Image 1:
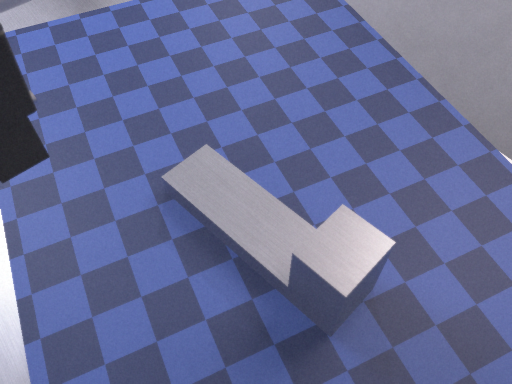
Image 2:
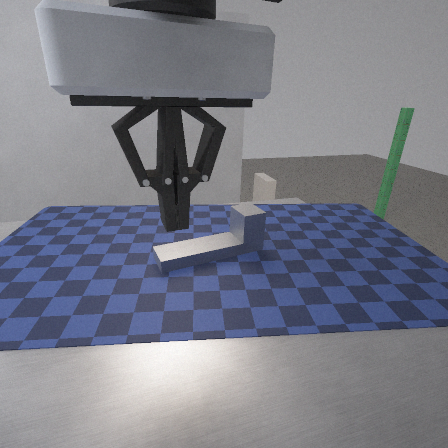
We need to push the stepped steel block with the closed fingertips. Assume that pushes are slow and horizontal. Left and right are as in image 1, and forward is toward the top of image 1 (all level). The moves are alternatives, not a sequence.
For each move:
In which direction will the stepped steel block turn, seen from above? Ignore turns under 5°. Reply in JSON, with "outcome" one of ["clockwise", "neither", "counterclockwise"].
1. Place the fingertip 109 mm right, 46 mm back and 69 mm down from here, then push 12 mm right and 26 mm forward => {"outcome": "counterclockwise"}
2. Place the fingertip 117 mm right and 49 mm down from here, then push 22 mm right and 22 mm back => {"outcome": "neither"}
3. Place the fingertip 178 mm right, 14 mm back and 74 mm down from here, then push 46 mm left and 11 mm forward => {"outcome": "clockwise"}
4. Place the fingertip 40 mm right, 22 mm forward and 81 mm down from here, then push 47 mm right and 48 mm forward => {"outcome": "clockwise"}
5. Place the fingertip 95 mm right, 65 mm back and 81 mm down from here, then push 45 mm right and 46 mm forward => {"outcome": "counterclockwise"}
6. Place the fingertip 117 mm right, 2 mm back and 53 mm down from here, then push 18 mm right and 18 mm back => {"outcome": "neither"}
